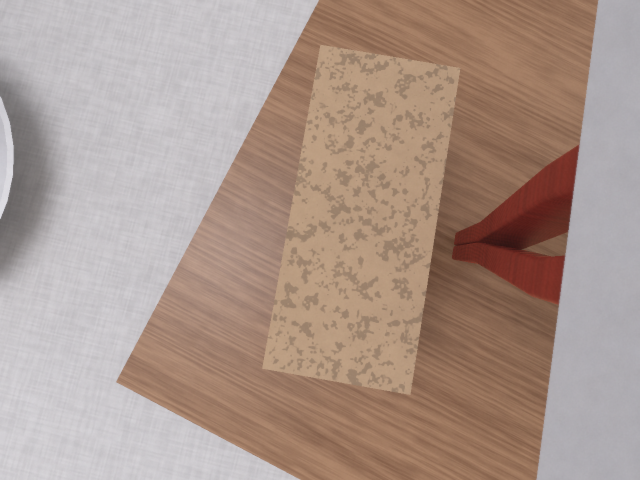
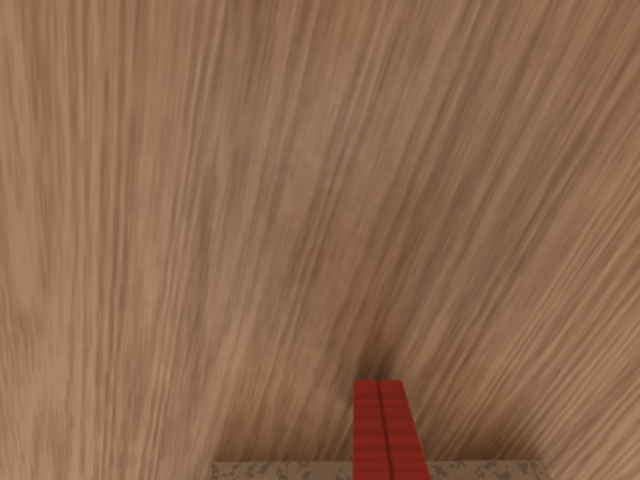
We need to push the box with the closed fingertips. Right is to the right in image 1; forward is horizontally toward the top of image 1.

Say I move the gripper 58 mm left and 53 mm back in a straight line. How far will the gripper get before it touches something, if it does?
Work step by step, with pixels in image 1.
Path of the gripper's tip: (474, 249) to (358, 357)
Height above the table: 7 mm to 7 mm
After 41 mm, a finger hits the box at (424, 296).
Answer: About 41 mm
